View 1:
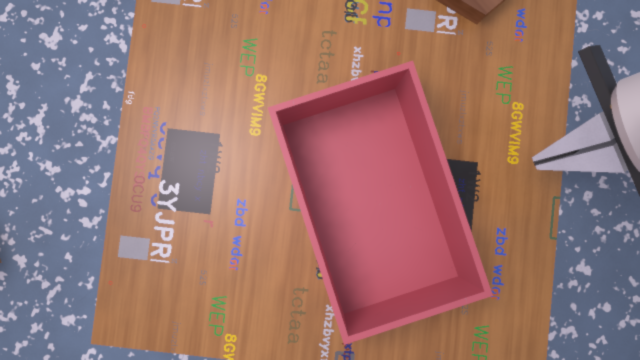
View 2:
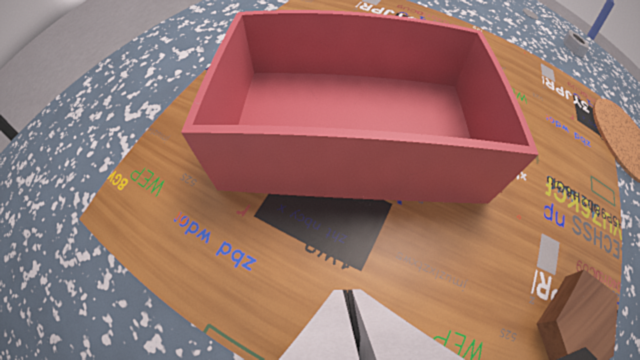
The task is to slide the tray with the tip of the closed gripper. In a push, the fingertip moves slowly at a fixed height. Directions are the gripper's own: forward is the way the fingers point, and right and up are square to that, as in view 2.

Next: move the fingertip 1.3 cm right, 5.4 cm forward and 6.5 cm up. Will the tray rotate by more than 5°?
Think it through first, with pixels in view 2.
The push goes from (346, 305) to (366, 103).
In view 2, it goes mostly up.
The center of mass is at (361, 105). Projected to the push's height, it's at (366, 74).
The push's line passes through the center of mass.
Pushing up, through the center of mass, slides it with almost no turn.
Answer: No
